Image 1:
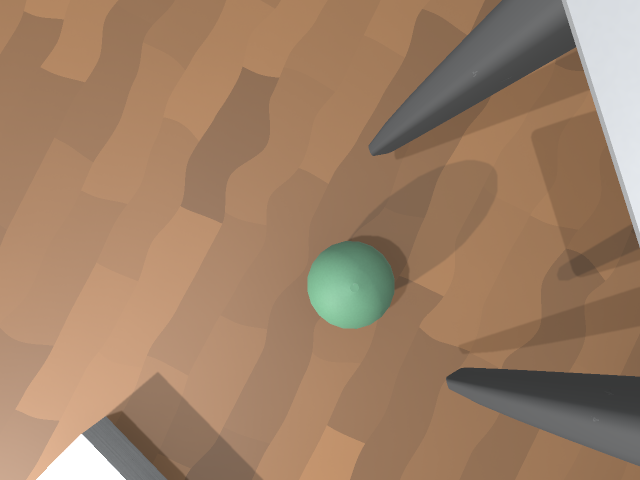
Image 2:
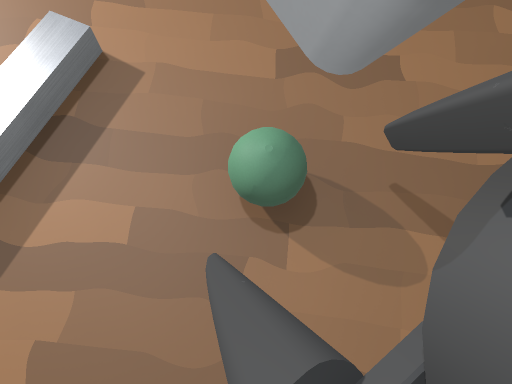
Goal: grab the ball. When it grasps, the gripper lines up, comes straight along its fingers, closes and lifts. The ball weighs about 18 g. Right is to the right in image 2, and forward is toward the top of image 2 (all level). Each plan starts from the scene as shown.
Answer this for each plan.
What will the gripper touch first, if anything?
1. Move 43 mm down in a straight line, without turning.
The table
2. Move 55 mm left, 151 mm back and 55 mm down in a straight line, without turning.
The table
